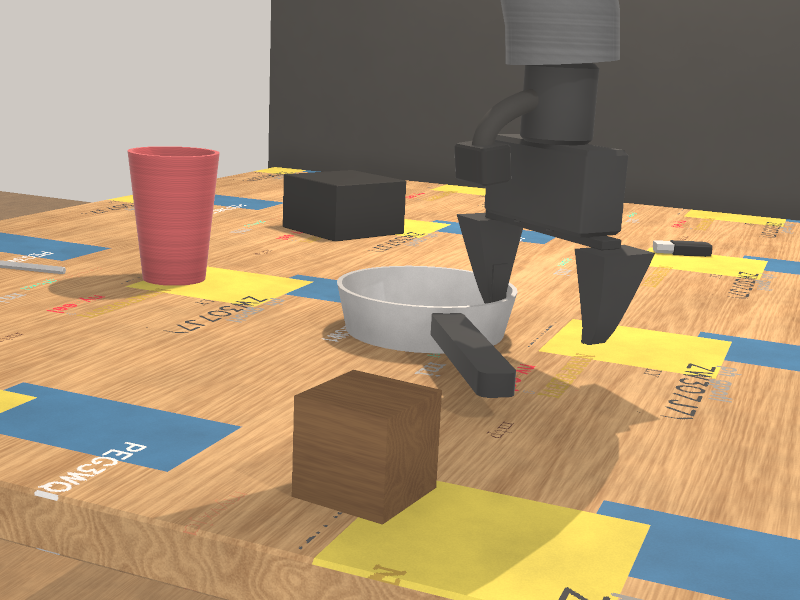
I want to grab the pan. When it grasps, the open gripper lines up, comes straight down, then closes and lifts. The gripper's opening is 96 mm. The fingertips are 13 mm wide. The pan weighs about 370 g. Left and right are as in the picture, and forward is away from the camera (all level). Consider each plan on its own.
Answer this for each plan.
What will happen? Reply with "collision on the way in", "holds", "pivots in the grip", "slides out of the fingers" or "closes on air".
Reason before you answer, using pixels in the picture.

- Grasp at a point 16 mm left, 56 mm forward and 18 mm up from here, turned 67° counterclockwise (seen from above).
Open fingertips: (446, 276) and (576, 278)
Their height above the table: 42 mm
Way in: clear.
Between the pads: nothing. They close 8 mm short of it.
Answer: closes on air

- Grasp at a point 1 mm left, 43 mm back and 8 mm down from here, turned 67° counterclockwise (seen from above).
Open fingertips: (473, 352) and (619, 353)
Their height above the table: 16 mm
Way in: a finger hits the pan at (476, 334).
Answer: collision on the way in
